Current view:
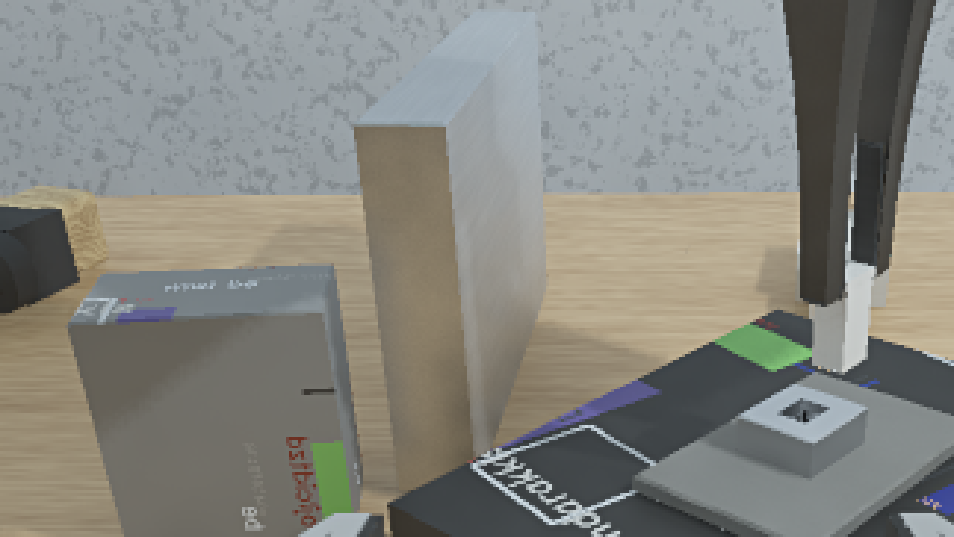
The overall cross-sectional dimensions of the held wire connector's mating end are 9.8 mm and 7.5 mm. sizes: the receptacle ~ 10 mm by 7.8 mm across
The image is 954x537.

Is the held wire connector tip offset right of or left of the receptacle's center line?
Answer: Right
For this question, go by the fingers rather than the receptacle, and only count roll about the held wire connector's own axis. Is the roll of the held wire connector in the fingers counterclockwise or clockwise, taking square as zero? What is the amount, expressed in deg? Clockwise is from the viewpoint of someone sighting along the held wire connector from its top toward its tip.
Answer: Can't tell exactly from this view: probably between 7 deg clockwise and 23 deg counterclockwise. I'd look again from closer, or from another side.
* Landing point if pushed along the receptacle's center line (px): (833, 420)
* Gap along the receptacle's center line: 14.0 mm
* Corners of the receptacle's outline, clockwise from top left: (776, 413), (801, 398), (830, 408), (805, 423)
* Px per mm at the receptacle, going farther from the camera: 2.0
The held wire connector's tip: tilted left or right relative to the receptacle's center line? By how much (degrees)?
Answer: 2 deg right
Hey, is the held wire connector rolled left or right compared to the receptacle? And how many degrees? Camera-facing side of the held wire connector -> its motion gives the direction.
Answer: Unclear from this view: probably between 13 deg left and 18 deg right. I'd look again from closer, or from another side.
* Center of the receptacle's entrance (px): (803, 410)
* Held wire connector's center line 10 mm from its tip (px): (842, 318)
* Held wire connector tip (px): (839, 362)
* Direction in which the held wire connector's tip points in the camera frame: [0.03, 0.84, 0.54]
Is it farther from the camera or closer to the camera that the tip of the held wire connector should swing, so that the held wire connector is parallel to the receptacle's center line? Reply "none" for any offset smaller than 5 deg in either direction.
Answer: none
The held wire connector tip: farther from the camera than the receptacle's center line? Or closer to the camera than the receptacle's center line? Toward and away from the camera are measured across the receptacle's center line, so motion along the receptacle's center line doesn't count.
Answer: Closer
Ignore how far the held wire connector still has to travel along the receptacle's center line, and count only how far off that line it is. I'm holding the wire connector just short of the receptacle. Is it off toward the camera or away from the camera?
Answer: It's off toward the camera.
